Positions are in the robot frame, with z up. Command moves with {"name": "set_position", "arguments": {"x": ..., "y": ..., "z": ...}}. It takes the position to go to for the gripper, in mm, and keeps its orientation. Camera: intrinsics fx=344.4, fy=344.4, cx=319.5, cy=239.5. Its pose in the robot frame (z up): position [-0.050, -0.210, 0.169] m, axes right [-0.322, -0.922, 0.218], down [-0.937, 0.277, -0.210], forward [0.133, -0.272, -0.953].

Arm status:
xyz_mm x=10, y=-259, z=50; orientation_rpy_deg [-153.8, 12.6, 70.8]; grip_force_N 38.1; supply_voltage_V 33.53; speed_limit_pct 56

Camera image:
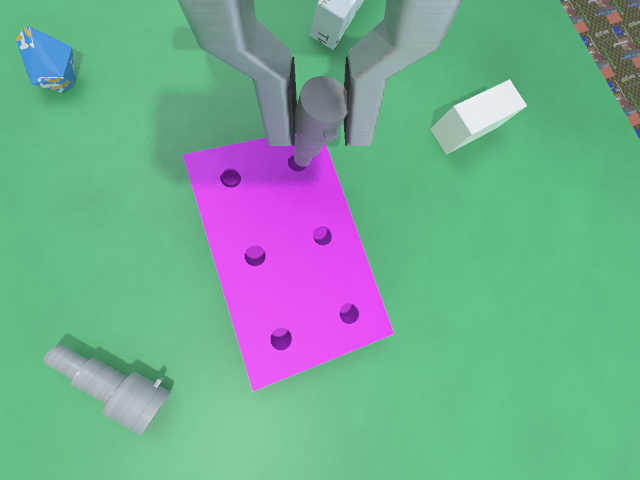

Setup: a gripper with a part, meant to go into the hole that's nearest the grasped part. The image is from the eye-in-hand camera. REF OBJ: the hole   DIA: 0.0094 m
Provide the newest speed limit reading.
56%

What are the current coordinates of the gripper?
x=10, y=-259, z=50
